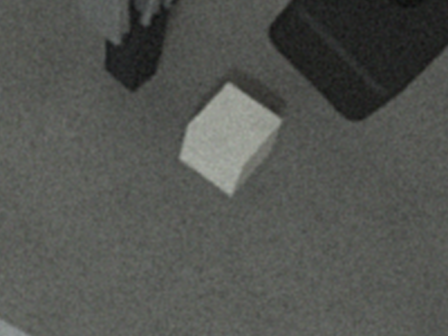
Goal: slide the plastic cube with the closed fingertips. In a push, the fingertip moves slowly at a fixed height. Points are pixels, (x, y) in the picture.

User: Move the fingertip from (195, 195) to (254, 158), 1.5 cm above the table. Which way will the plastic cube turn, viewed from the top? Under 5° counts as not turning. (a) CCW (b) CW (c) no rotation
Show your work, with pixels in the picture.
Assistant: In the picture, it goes mostly right.
The center of mass is at (229, 139).
The push's line passes below the center of mass.
Pushing right, below the center of mass, turns it counterclockwise.
Answer: a
